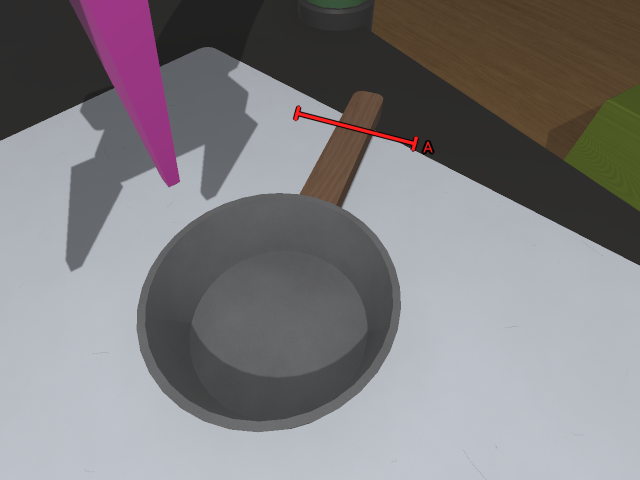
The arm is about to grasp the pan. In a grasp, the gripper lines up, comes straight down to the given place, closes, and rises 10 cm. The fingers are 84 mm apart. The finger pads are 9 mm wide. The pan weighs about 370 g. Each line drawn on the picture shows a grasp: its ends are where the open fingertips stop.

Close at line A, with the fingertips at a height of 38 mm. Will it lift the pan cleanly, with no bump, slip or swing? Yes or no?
No
